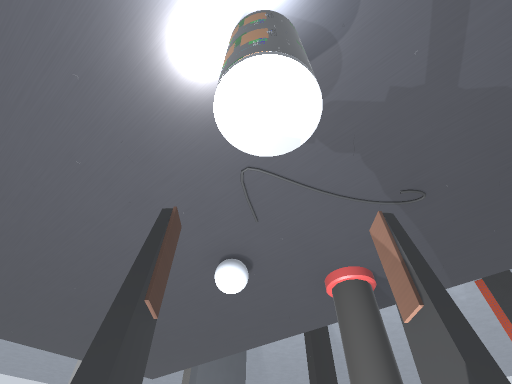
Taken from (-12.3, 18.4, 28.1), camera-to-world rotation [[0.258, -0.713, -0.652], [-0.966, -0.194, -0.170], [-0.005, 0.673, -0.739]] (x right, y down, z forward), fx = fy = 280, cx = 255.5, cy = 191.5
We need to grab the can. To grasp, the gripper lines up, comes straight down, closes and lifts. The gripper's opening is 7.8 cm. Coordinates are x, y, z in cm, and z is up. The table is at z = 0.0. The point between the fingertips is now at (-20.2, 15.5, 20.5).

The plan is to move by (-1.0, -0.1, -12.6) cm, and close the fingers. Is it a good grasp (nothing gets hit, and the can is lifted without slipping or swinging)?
Yes.

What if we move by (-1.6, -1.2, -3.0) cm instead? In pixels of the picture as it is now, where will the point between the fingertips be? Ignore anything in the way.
(287, 199)

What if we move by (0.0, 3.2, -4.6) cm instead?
(211, 139)

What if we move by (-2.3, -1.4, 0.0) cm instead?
(289, 256)

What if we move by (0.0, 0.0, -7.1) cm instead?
(270, 129)

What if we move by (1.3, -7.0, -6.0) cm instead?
(395, 147)

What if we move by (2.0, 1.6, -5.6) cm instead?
(252, 102)

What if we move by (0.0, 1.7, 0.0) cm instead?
(235, 211)

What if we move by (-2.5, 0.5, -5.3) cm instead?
(251, 178)
